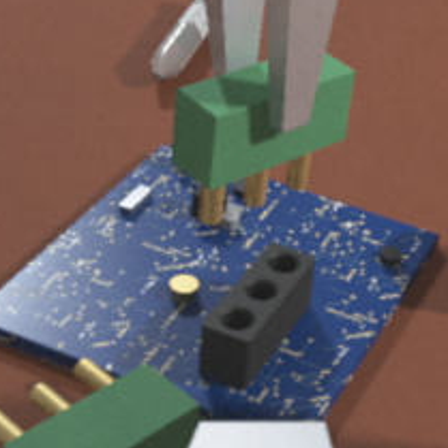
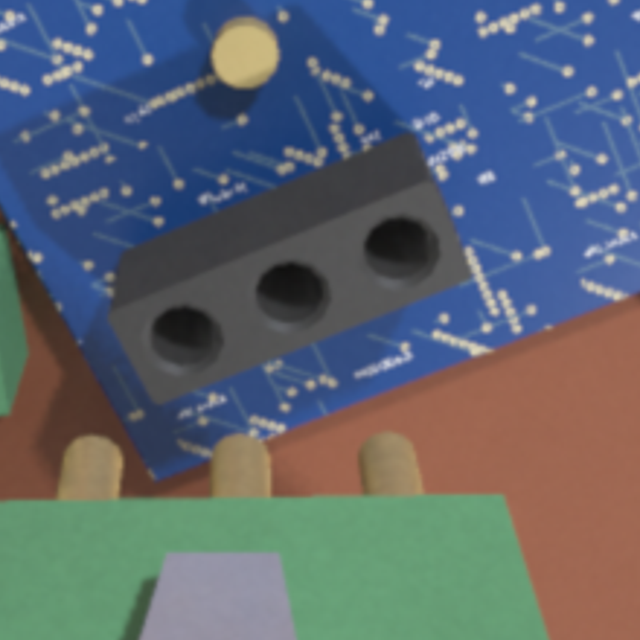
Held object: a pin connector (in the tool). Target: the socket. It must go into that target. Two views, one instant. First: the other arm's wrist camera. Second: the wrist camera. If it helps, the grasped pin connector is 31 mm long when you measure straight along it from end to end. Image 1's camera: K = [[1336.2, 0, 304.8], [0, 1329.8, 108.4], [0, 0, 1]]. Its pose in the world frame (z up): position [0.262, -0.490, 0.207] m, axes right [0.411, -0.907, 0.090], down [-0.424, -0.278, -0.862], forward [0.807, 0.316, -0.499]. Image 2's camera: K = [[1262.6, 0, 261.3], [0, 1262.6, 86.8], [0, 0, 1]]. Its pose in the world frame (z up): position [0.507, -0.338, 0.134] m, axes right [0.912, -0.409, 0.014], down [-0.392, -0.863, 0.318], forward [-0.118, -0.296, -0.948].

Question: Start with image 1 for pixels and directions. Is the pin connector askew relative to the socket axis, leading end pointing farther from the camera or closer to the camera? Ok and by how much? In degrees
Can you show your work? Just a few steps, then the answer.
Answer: Leading end at (254, 201)
20 mm back along its center line: (263, 122)
If it were straight, that would be at (261, 122)
The difference has a component of 0.6 px closer to the camera
At about 2.44 px/mm, that's 0.6 / 2.44 = 0.2 mm
Its tail end leans asin(0.2 / 20) = 1° that way, so its leading end points farther from the camera
Answer: 1 degree farther

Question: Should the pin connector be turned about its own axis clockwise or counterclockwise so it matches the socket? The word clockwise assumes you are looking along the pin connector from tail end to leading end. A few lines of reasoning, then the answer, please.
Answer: Across its leading end, its midline runs from (202, 221) to (303, 181)
Matched to the socket, that would run from (223, 233) to (282, 170)
So it's rolled about 24° clockwise
Answer: Counterclockwise

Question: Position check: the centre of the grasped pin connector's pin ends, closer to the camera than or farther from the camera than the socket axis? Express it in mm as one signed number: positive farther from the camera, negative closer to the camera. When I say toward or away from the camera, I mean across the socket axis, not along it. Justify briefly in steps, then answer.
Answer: Image 1: leading end at (254, 201), socket at (260, 289)
Image 2: leading end at (240, 458), socket at (289, 296)
Let g be the gap along the axis, d the offset away from image 1's camera, and s the offset to the right in image 1
s ≈ -3.2 mm
In image 1 it looks 18.7 mm out along the axis: 0.79 g + 0.61 d = 18.7
In image 2 it looks 12.8 mm out along the axis: 0.47 g - 0.6 d + 0.64 s = 12.8
Solving: g = 26.7 mm, d = -3.9 mm
Answer: -3.9
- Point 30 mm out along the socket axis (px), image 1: (271, 179)
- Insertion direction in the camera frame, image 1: [-0.09, 0.86, 0.50]
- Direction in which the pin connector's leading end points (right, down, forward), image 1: [-0.11, 0.85, 0.51]
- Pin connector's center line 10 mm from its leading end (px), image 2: (240, 541)
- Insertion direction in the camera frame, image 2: [-0.01, -0.32, 0.95]
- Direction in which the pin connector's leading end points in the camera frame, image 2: [-0.02, -0.34, 0.94]
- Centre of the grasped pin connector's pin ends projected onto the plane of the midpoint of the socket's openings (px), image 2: (240, 302)
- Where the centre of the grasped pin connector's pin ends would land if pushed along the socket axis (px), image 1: (245, 298)

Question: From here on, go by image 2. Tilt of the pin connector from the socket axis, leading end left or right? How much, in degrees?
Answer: 0 degrees
